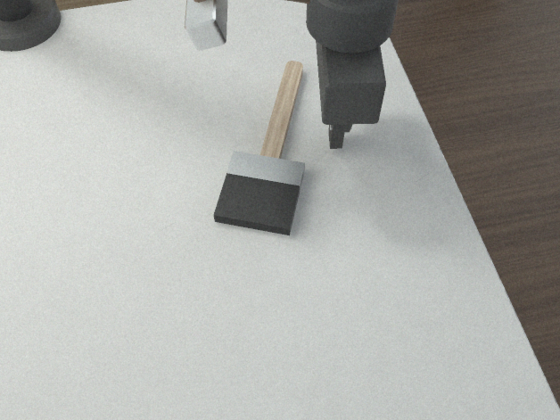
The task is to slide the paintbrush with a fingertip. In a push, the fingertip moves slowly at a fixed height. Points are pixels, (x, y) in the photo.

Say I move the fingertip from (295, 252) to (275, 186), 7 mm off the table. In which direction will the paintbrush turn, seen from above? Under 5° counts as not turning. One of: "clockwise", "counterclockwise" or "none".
none
